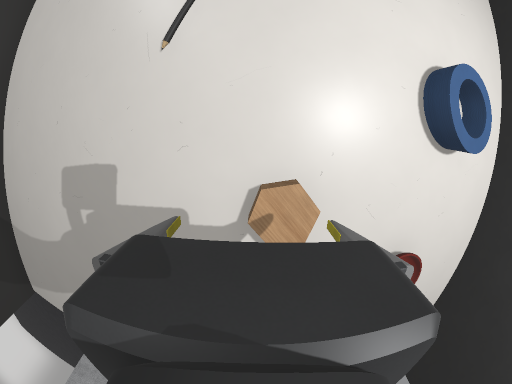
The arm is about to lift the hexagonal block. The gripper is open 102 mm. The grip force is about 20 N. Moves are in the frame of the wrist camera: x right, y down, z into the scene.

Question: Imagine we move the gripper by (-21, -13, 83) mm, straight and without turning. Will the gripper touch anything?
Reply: Yes

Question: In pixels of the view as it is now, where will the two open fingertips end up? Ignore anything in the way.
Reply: (189, 197) and (282, 200)

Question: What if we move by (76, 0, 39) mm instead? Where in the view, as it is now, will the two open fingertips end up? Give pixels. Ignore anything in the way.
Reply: (283, 214) and (384, 214)

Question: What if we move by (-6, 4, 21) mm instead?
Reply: (182, 221) and (311, 224)

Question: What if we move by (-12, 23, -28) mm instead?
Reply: (149, 262) and (321, 270)

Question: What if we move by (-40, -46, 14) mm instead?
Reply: (143, 160) and (269, 160)

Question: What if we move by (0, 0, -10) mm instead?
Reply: (175, 221) and (331, 226)

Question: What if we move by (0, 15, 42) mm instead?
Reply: (197, 230) and (311, 233)

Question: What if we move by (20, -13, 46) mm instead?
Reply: (219, 199) and (331, 202)

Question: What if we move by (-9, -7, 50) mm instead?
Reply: (190, 205) and (300, 208)
